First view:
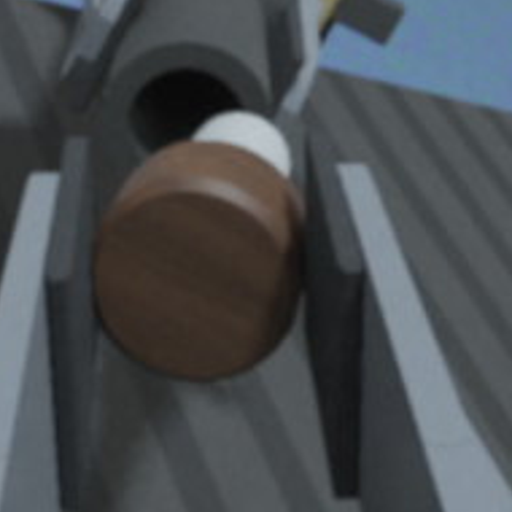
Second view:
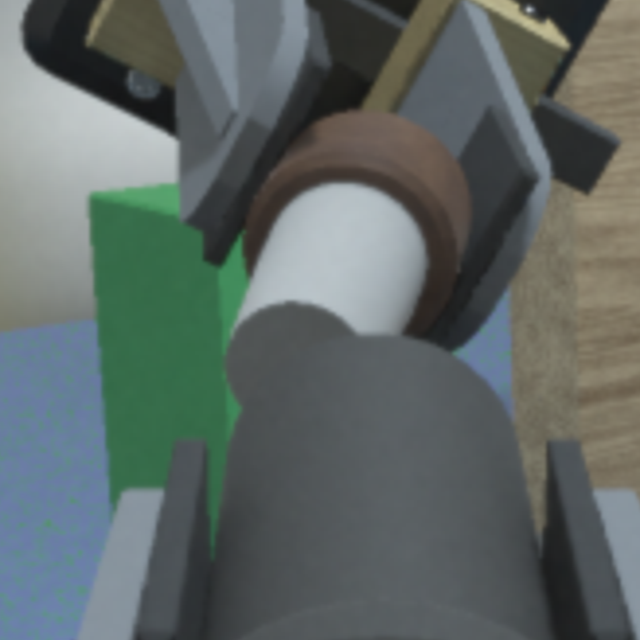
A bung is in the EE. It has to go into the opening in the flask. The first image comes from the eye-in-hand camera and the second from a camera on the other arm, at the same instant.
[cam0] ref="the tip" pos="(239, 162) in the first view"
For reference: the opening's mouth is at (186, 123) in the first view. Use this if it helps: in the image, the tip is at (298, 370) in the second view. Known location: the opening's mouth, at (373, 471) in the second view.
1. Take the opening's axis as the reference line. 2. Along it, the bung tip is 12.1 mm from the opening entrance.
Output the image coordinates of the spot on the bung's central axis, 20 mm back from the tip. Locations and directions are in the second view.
(339, 276)
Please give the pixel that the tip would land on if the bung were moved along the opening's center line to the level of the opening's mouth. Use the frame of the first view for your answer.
(238, 124)
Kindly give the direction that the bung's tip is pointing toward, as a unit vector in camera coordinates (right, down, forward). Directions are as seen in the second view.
[-0.16, 0.40, -0.90]
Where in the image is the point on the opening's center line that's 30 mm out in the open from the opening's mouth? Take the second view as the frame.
(369, 323)
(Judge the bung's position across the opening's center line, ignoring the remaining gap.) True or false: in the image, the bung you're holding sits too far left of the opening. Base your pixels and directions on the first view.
False
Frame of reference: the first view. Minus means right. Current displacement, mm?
-6.4 mm
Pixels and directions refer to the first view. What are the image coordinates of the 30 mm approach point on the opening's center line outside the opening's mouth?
(178, 229)
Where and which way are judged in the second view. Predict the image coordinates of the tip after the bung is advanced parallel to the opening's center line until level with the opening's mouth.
(294, 434)
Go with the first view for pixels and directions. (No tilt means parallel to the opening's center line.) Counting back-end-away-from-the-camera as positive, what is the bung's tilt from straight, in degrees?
-6 degrees
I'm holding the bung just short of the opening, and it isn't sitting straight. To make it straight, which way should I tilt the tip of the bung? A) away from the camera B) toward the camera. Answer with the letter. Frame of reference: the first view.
B
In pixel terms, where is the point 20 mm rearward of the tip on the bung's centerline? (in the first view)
(217, 218)
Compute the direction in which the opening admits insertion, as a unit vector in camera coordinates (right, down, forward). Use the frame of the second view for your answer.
[0.00, 0.37, -0.93]
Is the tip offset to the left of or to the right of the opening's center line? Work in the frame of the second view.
left
